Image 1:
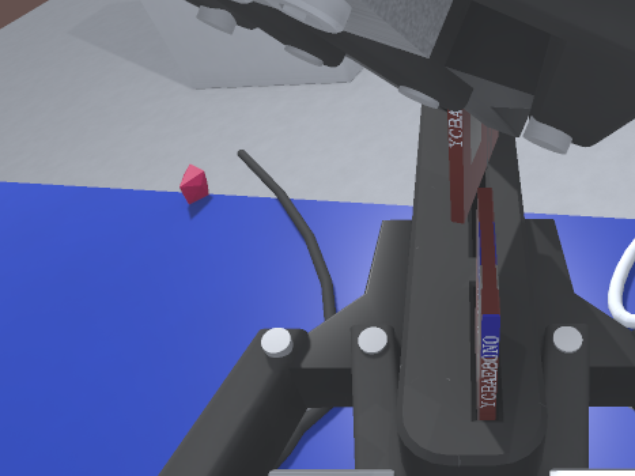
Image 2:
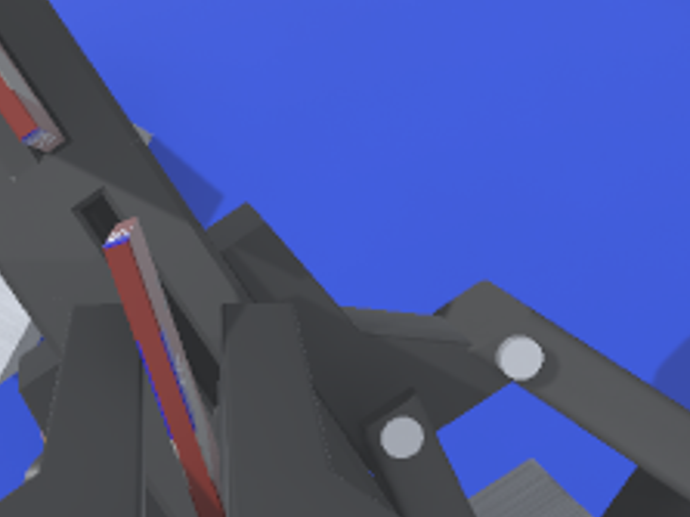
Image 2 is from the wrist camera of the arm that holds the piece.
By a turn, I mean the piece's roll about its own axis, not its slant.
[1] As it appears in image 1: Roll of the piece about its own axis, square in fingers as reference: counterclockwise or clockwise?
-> counterclockwise
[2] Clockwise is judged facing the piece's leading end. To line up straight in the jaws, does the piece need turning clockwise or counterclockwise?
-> counterclockwise
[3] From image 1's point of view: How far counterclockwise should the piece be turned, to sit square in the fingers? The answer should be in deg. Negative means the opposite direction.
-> -19
